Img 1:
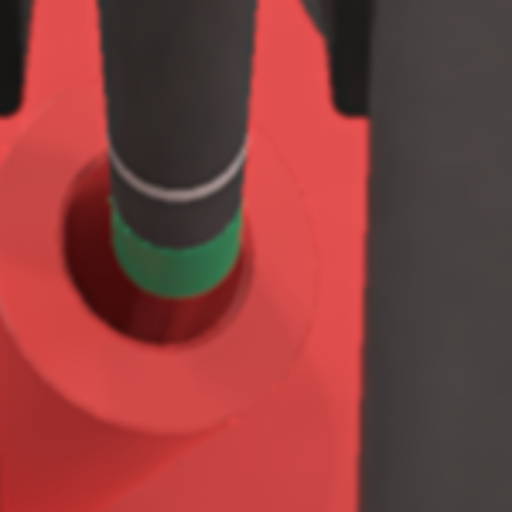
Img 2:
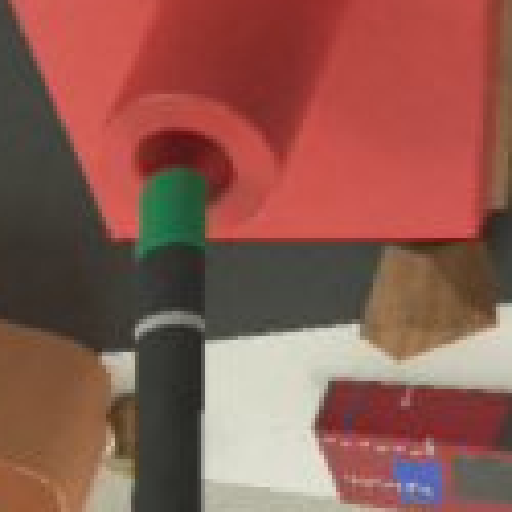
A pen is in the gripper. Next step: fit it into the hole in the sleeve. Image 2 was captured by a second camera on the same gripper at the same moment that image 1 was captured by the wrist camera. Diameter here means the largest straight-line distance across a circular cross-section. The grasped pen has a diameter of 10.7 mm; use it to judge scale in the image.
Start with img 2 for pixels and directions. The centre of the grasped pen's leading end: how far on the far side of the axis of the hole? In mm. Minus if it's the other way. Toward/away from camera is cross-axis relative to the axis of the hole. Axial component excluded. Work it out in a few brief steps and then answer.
Img 2: leading end at (172, 184), hole at (183, 171)
Img 1: leading end at (177, 236), hole at (157, 243)
Let g be the gap along the axis, d the offset away from img 2's camera, and s the offset to the right in img 2
s ≈ -0.7 mm
In img 2 it looks 2.3 mm out along the axis: 0.79 g + 0.61 d = 2.3
In img 1 it looks 0.7 mm across the axis (down is positive): -0.72 d - 0.69 s = 0.7
Solving: g = 3.1 mm, d = -0.3 mm
Final answer: -0.3

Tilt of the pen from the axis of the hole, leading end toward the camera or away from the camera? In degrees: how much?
Away, 1°
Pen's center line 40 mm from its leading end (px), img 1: (177, 54)
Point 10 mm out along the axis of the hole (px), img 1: (198, 205)
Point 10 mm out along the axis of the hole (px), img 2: (160, 223)
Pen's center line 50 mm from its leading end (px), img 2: (167, 472)
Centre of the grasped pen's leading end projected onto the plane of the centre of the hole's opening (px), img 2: (179, 168)
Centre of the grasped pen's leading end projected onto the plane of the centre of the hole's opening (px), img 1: (164, 248)
